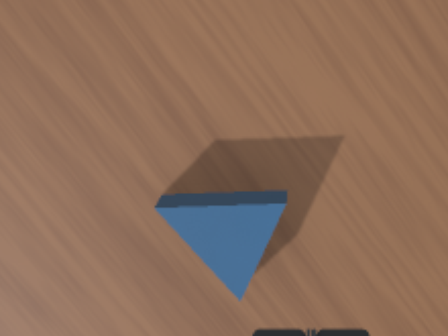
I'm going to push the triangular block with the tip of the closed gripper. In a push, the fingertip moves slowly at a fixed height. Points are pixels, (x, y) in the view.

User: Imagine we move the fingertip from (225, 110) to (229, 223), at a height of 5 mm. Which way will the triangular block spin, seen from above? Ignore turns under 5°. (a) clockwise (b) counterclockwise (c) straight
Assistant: c
